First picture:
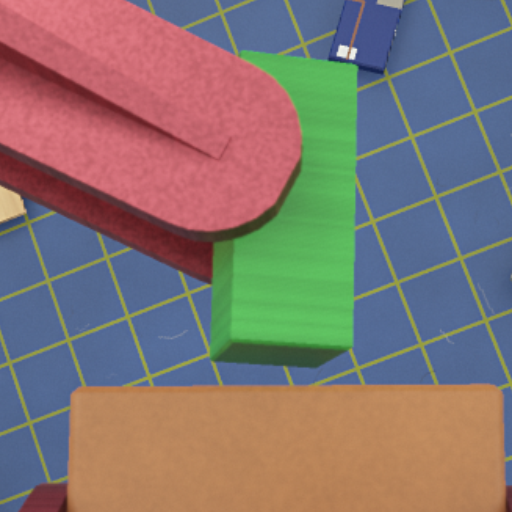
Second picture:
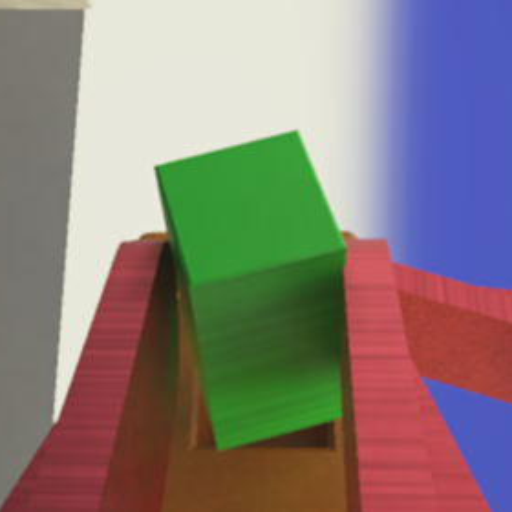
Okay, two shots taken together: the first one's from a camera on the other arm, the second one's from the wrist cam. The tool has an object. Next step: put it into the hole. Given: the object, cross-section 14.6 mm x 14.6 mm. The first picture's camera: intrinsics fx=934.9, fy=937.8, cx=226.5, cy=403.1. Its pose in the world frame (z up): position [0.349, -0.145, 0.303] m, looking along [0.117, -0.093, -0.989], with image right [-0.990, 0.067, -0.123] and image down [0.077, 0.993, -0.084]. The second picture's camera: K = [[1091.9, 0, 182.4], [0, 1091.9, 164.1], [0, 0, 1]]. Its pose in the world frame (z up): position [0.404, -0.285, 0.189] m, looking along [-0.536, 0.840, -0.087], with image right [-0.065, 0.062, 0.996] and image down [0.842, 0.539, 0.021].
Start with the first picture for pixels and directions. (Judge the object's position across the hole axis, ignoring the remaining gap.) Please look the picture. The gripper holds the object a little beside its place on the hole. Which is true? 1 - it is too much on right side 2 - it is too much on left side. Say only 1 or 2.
2
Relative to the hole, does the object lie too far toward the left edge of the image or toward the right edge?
It lies too far toward the left edge.
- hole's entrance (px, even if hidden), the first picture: (294, 399)
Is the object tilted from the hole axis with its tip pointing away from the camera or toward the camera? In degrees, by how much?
0°
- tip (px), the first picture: (277, 356)
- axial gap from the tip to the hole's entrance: 5.4 mm
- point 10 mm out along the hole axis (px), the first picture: (294, 319)
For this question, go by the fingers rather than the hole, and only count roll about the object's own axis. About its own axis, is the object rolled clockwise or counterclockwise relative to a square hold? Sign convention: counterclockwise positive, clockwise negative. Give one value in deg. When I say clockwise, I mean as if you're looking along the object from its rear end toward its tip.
17
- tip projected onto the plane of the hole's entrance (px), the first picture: (277, 399)
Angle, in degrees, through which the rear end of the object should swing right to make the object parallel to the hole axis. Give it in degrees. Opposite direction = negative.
-1
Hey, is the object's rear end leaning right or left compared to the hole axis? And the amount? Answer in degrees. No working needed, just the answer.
1° right
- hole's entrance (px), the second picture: (262, 383)
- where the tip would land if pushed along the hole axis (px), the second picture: (264, 399)
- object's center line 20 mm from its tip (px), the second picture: (254, 291)
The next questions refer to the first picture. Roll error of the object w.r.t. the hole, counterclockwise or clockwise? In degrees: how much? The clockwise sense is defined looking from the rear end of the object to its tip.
17° counterclockwise
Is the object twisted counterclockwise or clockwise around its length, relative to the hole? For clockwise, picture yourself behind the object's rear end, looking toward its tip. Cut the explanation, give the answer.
counterclockwise
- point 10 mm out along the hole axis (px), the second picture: (259, 345)
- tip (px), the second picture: (262, 380)
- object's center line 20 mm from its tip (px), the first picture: (281, 200)
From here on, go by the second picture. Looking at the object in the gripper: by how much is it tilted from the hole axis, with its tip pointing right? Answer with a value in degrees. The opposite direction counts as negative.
0
